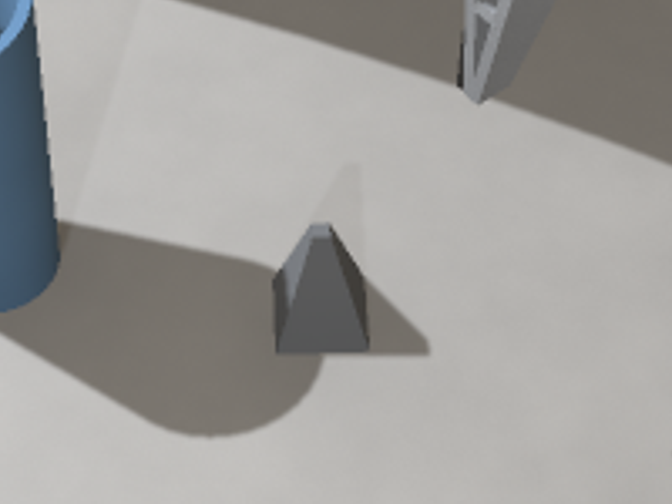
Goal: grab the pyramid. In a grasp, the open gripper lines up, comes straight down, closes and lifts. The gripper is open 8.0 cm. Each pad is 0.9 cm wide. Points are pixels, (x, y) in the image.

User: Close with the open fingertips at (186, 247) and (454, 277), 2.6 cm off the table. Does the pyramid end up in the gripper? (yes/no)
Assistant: yes
